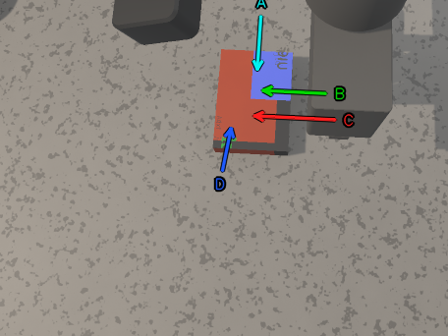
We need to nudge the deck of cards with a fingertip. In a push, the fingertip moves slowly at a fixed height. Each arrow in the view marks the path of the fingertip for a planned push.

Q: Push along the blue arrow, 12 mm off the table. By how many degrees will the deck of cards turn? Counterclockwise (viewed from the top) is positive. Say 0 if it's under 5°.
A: -9
